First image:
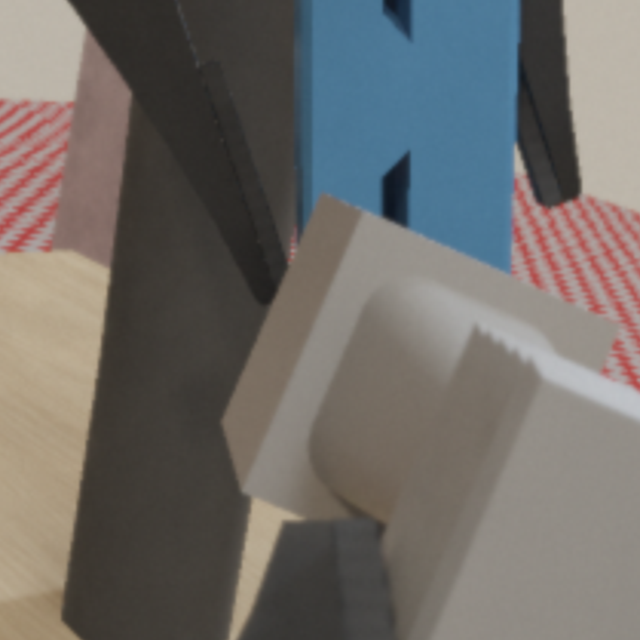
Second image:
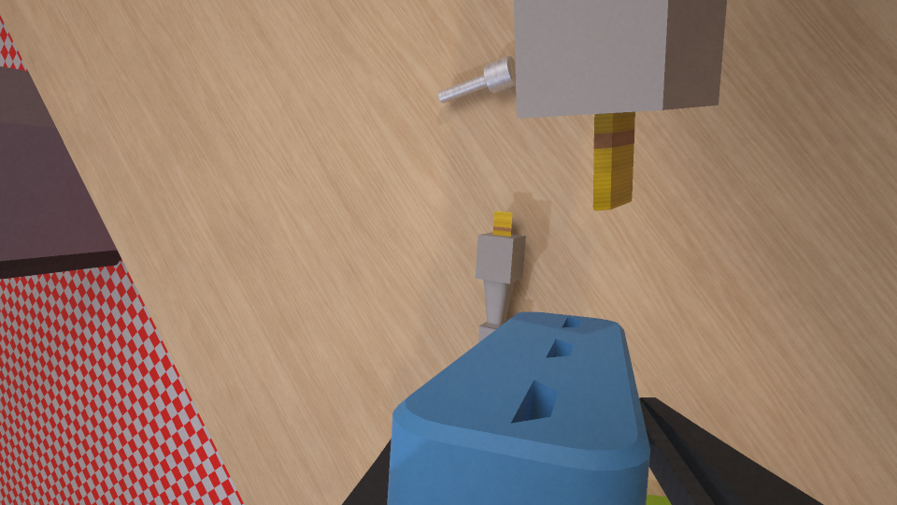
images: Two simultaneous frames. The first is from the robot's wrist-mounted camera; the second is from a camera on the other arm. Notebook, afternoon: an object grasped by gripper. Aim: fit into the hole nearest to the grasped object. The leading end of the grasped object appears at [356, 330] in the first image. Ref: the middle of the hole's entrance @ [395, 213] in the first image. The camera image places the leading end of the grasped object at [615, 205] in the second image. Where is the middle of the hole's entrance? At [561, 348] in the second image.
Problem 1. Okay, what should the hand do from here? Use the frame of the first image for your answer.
Swing the object's tail end 7 deg left and 14 deg away from the camera, pivoting on its tip. Roll it 25 deg counterclockwise, as seen from its tail end. Shift the object 6.8 mm right and 2.3 mm towards the camera. Then push it straight in.
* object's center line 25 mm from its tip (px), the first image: [402, 376]
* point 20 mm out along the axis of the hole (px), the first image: [419, 283]
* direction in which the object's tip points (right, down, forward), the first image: [-0.07, 0.02, 1.00]
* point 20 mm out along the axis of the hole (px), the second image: [572, 209]
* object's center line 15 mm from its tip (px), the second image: [619, 97]
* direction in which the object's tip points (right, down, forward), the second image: [0.06, 0.96, 0.27]
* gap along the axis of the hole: 21.2 mm
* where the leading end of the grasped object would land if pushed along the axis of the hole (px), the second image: [604, 348]
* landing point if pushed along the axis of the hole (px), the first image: [338, 250]
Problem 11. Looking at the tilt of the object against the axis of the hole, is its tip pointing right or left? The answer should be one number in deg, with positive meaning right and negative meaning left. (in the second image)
+3
